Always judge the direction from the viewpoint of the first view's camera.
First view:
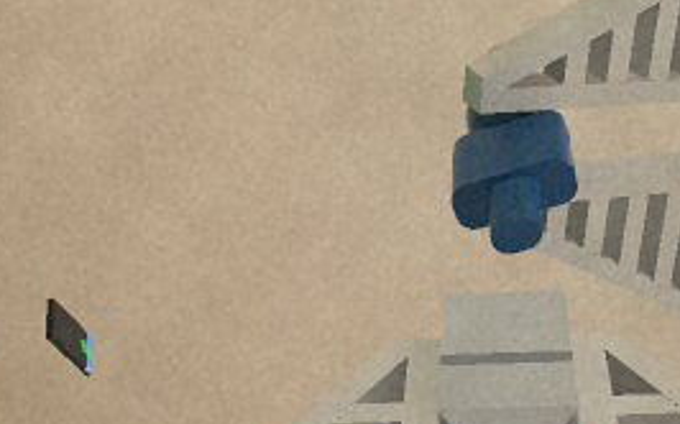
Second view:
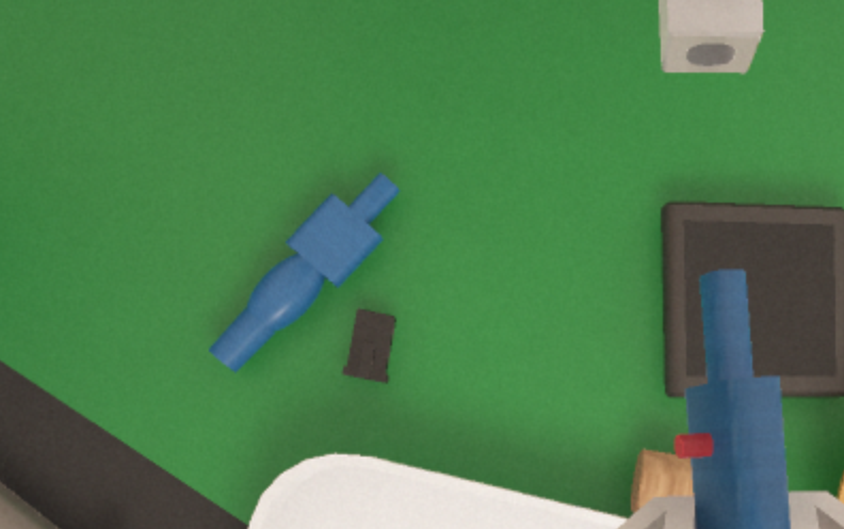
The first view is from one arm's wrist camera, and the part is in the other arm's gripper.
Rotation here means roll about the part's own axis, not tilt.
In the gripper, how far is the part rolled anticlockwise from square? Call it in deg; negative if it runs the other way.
23.3
